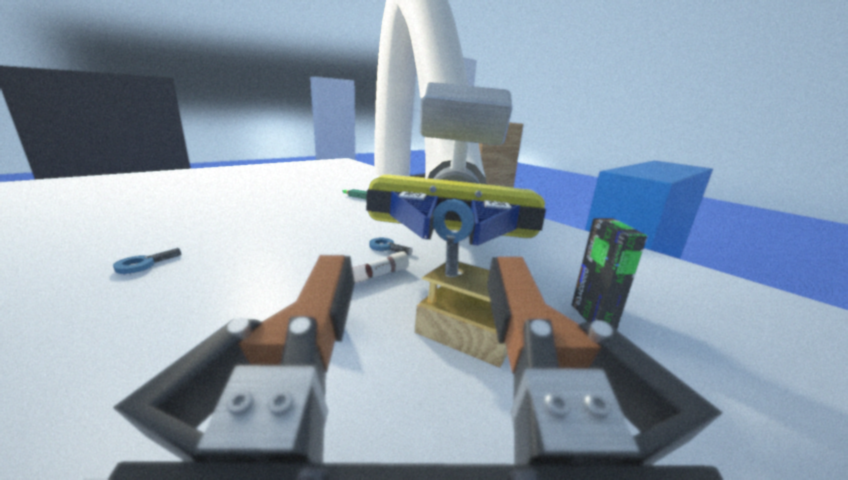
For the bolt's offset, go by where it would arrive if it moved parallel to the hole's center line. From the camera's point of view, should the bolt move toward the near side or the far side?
Toward the far side.
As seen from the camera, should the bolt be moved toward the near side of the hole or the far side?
far
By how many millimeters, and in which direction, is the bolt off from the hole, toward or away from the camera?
11 mm toward the camera
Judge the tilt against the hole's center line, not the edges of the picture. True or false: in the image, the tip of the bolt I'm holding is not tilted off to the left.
True
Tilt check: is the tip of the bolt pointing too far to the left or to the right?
right
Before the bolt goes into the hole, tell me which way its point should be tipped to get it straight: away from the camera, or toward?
Away
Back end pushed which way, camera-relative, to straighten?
Toward the camera.
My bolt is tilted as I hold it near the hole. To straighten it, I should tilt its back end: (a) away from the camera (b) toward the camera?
b
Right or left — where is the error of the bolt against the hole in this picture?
Left
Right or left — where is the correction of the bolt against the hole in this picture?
Right
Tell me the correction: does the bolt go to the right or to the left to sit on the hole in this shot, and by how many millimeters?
To the right, 2 millimeters
